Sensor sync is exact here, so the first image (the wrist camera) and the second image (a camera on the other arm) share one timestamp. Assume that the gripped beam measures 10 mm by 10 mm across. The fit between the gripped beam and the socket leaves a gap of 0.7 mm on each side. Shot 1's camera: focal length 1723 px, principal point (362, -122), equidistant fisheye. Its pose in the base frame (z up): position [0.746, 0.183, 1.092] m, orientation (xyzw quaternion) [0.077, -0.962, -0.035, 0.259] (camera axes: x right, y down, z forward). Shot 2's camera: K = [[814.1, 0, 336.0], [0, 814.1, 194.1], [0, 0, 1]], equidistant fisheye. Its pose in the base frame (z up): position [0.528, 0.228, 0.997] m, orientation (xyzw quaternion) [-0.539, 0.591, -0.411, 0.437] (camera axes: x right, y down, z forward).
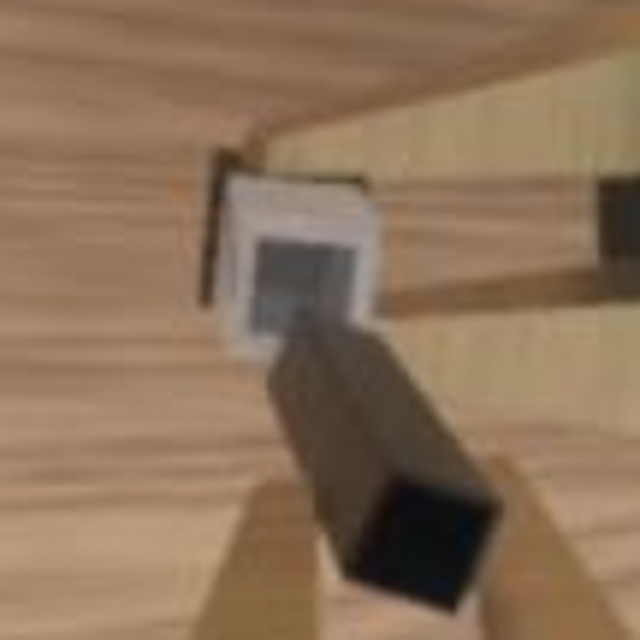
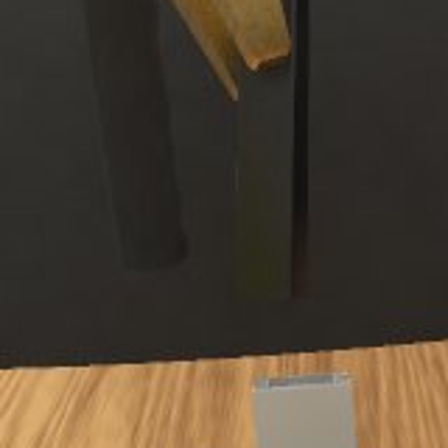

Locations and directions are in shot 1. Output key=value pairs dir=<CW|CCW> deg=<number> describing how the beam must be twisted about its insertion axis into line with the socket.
dir=CCW deg=16
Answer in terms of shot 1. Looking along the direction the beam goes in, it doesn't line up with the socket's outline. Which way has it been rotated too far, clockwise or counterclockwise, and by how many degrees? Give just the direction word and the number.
clockwise 16
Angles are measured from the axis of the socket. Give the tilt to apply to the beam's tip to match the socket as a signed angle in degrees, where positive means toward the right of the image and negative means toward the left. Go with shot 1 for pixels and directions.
+3°
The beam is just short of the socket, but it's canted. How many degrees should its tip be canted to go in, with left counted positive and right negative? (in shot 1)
-3°
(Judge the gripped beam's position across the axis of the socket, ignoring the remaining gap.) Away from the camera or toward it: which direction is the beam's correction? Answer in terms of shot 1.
Toward the camera.
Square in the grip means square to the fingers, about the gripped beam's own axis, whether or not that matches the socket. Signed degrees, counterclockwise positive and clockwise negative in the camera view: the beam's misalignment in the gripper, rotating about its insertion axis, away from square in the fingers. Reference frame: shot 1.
-28°
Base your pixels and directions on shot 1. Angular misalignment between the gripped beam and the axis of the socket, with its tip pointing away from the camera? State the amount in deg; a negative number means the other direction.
4
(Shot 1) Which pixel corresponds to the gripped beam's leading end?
(323, 362)
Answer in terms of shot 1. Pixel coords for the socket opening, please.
(301, 290)
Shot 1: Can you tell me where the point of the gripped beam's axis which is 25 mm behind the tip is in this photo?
(360, 429)
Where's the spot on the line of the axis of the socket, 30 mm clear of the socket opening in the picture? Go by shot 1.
(334, 378)
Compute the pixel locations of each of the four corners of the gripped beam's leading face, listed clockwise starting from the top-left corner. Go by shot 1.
(297, 303), (385, 336), (348, 420), (261, 389)
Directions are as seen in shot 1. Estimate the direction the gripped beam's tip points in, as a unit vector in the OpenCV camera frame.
[-0.16, 0.03, 0.99]
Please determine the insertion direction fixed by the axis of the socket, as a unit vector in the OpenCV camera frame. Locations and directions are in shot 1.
[-0.14, -0.05, 0.99]
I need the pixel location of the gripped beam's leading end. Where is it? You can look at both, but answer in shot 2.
(273, 296)
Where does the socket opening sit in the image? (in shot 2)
(301, 380)
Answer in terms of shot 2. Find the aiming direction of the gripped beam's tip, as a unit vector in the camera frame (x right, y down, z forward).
[0.00, 1.00, -0.09]
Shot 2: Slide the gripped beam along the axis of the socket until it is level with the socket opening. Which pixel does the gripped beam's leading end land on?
(280, 382)
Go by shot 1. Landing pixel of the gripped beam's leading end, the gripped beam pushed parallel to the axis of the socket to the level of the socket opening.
(308, 321)
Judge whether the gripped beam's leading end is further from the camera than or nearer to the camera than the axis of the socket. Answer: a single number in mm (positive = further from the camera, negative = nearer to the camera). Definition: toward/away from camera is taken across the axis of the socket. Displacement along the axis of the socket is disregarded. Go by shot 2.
-1.1
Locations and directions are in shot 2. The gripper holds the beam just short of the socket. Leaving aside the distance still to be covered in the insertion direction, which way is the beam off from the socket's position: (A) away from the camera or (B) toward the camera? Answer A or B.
B
